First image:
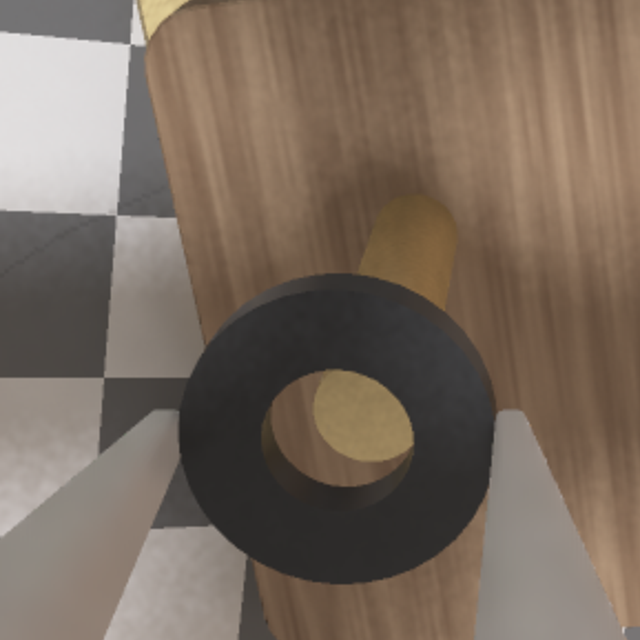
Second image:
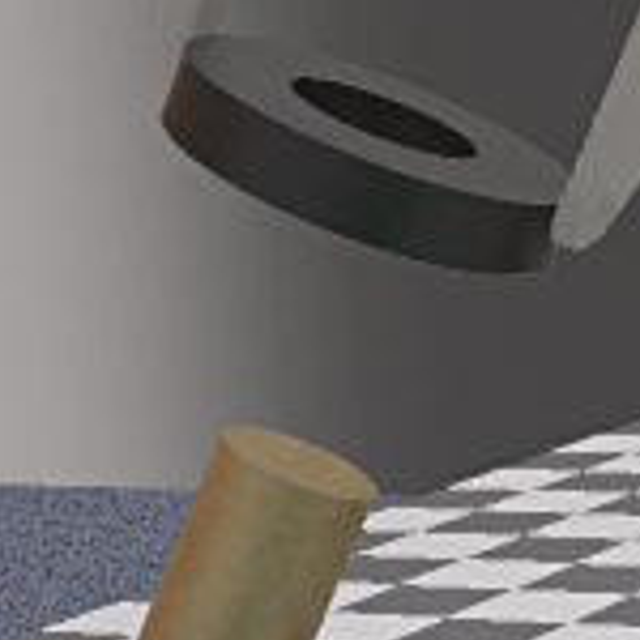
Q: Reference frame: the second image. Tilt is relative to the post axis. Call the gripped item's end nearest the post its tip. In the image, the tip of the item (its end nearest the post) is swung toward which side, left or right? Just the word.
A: right
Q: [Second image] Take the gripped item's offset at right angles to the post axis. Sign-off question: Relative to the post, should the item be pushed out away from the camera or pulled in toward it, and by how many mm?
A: Out away from the camera, 8.1 mm
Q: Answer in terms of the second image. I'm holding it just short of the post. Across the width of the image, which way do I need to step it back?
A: To the right.
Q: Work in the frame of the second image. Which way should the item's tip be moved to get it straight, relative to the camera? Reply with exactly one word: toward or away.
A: toward
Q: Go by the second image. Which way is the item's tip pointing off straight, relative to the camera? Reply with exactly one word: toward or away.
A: away
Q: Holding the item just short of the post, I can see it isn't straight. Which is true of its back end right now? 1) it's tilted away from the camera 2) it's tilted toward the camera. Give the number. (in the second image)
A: 2
